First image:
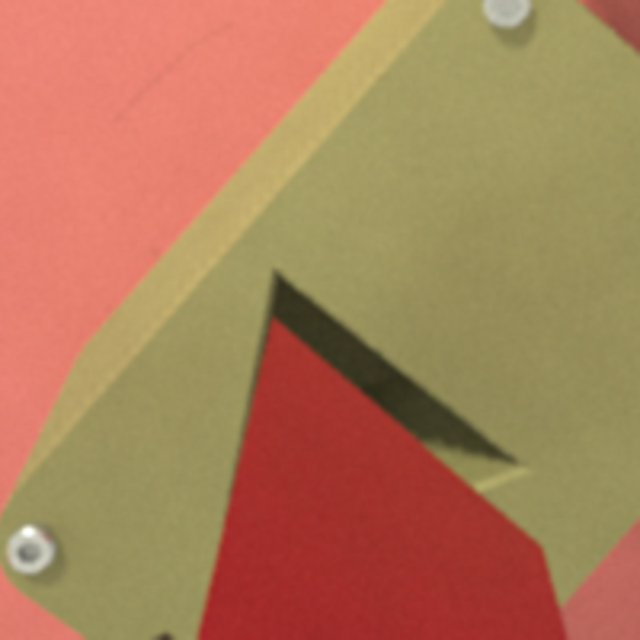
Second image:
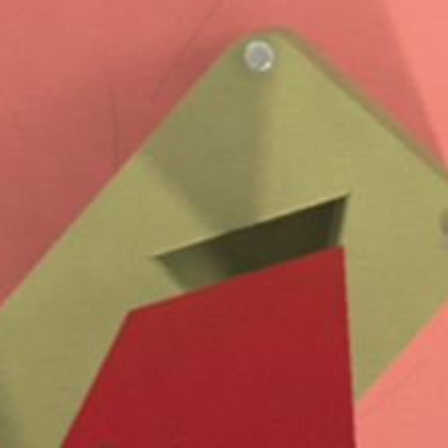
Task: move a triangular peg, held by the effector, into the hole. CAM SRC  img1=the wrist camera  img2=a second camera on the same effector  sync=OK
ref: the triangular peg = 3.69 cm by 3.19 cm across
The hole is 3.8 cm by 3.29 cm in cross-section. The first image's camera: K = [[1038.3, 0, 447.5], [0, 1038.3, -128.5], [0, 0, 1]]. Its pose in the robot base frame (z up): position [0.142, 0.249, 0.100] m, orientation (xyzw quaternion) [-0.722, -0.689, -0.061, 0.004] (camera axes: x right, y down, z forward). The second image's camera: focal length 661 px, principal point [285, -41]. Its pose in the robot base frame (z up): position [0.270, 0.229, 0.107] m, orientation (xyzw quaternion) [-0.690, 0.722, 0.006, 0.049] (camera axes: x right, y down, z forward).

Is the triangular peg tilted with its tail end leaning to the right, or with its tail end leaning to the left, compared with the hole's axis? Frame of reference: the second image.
right

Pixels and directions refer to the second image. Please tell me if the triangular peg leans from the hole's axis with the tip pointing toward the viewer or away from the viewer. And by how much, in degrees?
toward, 6 deg

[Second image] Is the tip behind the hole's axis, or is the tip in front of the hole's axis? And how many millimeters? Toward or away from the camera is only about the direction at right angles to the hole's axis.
behind, 2 mm

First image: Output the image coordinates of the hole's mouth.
[340, 445]

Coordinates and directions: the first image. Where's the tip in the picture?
[340, 508]

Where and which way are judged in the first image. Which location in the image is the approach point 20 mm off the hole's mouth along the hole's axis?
[338, 574]

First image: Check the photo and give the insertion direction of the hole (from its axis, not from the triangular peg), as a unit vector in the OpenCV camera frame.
[-0.09, -0.08, 0.99]

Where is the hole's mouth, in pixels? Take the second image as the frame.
[267, 285]

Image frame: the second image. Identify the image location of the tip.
[257, 334]

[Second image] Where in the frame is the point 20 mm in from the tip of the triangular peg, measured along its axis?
[242, 428]

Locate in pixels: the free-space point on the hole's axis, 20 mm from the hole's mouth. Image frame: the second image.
[253, 341]

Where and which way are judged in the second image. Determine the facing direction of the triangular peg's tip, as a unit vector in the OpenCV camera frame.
[0.06, -0.06, 1.00]

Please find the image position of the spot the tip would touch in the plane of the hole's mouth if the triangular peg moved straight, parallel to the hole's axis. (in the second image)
[266, 296]

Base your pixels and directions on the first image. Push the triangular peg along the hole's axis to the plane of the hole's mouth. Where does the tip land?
[341, 428]
